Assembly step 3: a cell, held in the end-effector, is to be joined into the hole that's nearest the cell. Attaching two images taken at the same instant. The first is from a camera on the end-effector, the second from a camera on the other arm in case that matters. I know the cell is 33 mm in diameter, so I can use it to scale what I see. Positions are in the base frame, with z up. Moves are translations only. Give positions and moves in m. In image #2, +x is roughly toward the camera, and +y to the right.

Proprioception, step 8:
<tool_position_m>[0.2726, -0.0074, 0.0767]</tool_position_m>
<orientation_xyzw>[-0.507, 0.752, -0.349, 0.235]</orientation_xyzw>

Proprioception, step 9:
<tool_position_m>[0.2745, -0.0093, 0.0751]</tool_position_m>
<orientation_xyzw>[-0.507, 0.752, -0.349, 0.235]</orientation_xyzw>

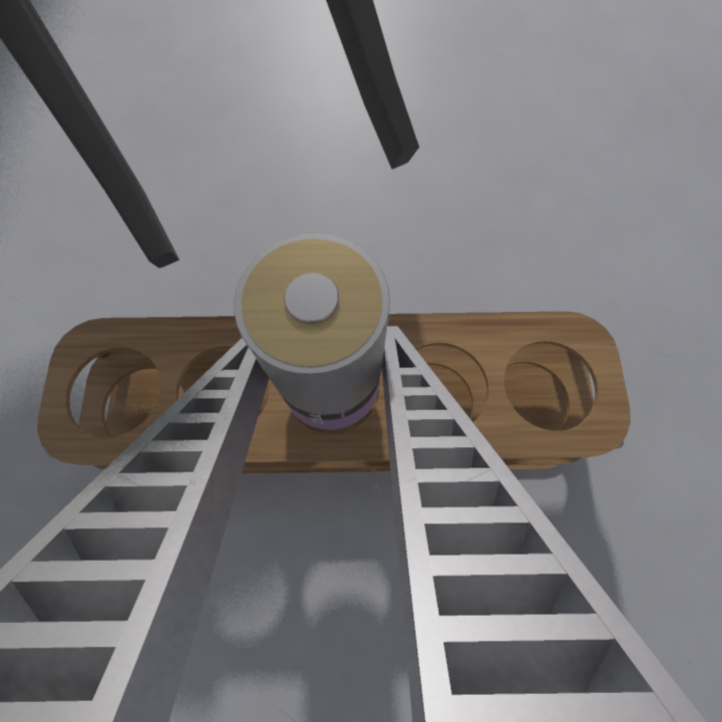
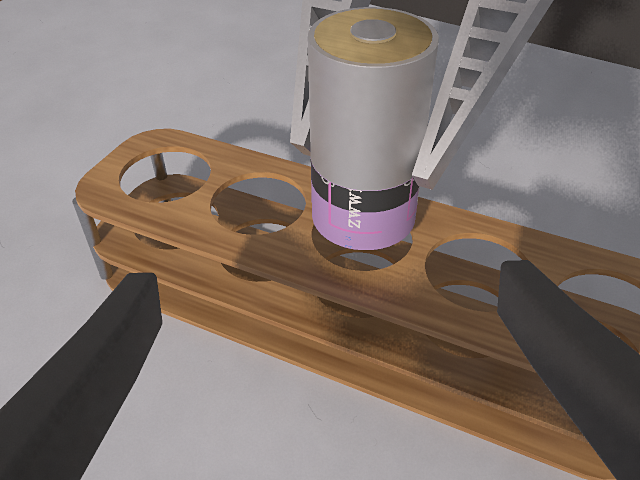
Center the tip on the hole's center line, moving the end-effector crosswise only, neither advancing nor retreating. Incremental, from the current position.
[0.0002, -0.0001, 0.0000]
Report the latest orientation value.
[-0.507, 0.752, -0.349, 0.235]
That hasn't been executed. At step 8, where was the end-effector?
[0.2726, -0.0074, 0.0767]
